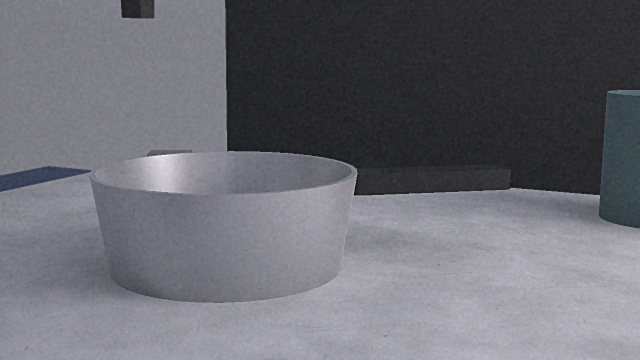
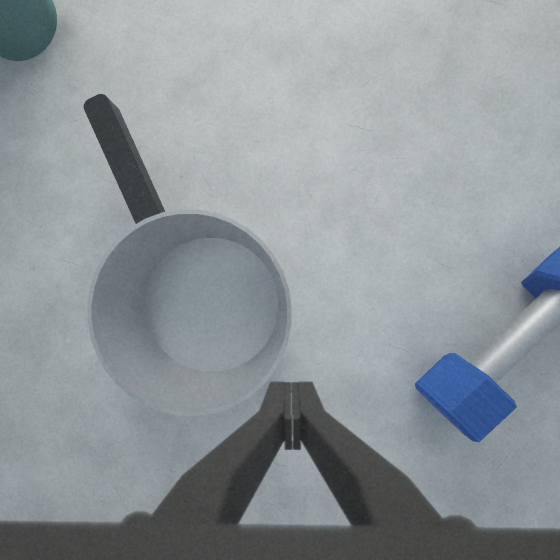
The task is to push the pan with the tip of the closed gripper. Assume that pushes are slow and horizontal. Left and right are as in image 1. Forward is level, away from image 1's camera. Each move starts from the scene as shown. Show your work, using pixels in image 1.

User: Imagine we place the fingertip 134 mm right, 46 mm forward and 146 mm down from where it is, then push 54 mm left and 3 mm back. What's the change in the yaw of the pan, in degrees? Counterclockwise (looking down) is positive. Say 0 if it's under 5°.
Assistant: Center of mass: [235, 231]
Path: [384, 268] to [294, 269]
Looking along the push, its line passes 38 mm left of the center of mass.
Pushing on the left turns it clockwise.
Answer: -6

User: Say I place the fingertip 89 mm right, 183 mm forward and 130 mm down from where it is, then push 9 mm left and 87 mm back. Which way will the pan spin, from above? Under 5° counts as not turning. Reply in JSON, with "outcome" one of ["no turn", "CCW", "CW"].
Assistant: Center of mass: [235, 231]
Path: [312, 196] to [298, 222]
Looking along the push, its line passes 38 mm left of the center of mass.
Pushing on the left turns it clockwise.
Answer: {"outcome": "CW"}

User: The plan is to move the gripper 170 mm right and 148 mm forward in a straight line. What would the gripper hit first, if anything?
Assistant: Path of the gripper's tip: [138, 18] to [429, 24]
Height above the table: 155 mm to 155 mm
Nothing is in the way.
Answer: Nothing
